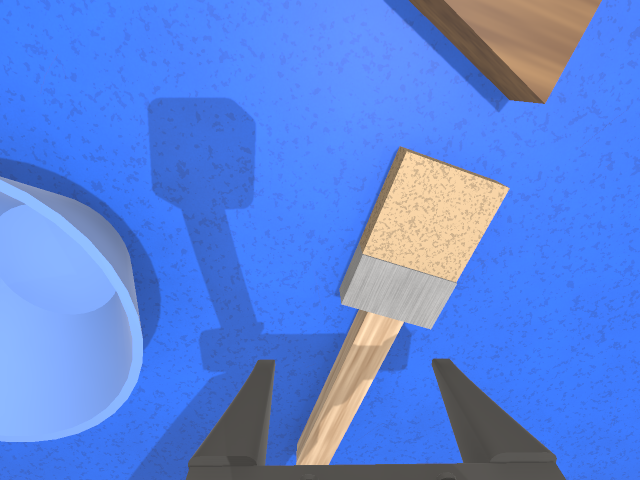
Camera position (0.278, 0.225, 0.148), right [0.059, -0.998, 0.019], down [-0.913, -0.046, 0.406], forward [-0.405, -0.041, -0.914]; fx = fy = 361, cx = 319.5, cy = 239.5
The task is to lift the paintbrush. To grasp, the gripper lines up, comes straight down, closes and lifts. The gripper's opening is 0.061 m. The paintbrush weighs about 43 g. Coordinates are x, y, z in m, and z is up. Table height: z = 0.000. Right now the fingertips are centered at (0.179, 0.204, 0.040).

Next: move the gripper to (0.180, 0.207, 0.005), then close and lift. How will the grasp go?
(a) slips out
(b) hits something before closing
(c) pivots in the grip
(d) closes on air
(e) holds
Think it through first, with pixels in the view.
Open fingertips: (274, 308) and (402, 308)
Their height above the table: 0.005 m
Way in: a finger hits the paintbrush at (417, 319).
Answer: b

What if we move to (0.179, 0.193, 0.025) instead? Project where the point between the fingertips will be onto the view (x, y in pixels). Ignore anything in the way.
(375, 338)

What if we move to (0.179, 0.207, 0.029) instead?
(342, 343)

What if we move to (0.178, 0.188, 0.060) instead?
(405, 408)

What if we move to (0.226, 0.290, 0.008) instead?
(144, 210)

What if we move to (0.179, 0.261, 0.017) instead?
(218, 321)

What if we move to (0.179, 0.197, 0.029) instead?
(366, 344)

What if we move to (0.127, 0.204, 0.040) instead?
(342, 452)
